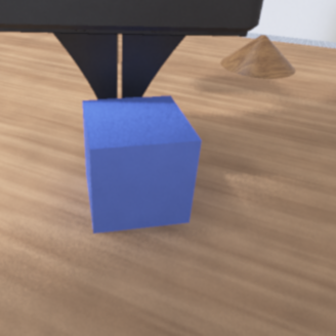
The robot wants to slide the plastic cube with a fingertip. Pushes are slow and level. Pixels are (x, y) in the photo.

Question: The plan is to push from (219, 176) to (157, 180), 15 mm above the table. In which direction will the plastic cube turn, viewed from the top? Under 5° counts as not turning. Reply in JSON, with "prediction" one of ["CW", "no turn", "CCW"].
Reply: {"prediction": "CW"}
